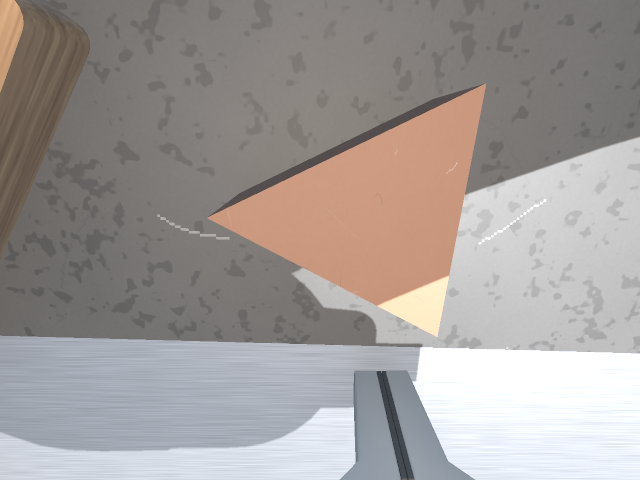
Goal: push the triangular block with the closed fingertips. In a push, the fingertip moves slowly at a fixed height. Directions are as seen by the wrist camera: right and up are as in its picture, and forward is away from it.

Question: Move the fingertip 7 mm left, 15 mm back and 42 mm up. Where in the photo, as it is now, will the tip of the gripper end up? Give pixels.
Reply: (365, 250)

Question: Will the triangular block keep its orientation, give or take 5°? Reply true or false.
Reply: false
